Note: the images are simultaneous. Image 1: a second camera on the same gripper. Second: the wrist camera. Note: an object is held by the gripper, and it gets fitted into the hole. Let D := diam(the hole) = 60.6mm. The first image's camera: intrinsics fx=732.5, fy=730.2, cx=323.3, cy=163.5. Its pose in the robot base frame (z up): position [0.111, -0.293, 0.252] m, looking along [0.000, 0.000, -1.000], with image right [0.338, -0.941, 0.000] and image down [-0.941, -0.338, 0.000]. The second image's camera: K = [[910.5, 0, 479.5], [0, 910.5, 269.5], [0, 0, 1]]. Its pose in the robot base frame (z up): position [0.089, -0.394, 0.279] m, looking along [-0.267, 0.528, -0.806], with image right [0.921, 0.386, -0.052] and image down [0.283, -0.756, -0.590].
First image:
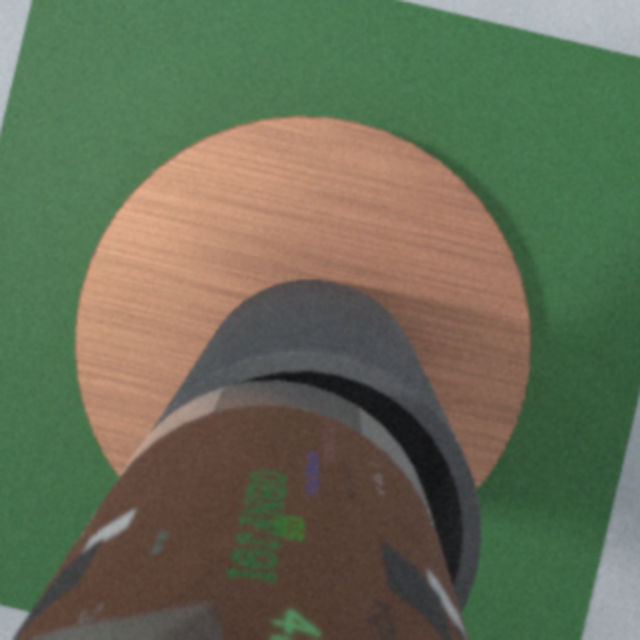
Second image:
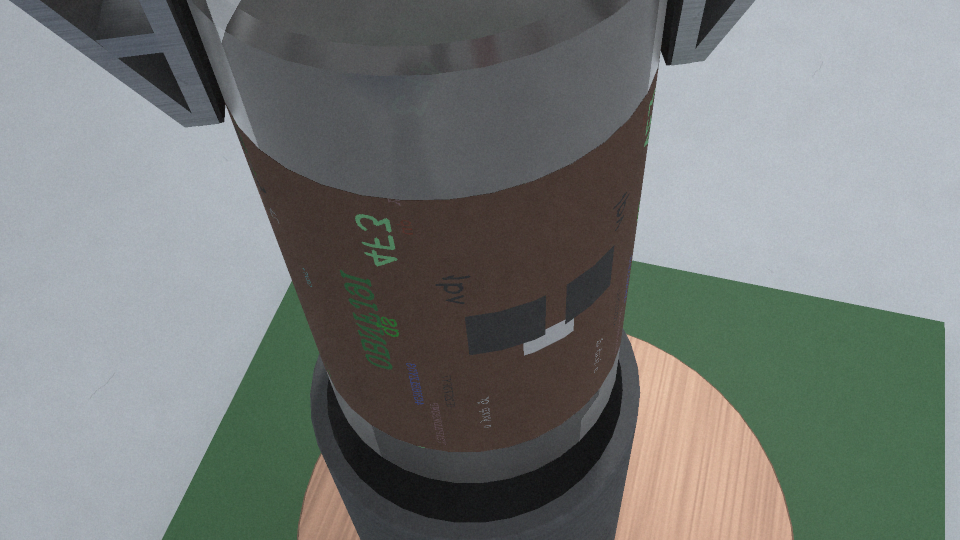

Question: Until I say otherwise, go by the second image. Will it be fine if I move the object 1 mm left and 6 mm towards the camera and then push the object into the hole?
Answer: Yes. It's already straight, so go ahead.
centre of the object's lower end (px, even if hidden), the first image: [270, 536]
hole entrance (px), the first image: [301, 532]
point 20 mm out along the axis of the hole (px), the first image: [297, 595]
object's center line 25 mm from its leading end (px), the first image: [258, 620]
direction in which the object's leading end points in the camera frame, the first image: [0.00, 0.00, 1.00]
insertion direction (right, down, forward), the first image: [0.00, 0.00, 1.00]
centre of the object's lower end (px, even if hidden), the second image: [474, 353]
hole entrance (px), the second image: [473, 379]
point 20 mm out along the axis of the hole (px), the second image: [467, 327]
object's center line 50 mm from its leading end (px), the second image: [456, 195]
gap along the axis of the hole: 1 mm
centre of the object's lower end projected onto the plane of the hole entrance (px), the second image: [474, 356]
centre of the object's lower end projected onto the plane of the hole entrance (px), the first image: [270, 533]
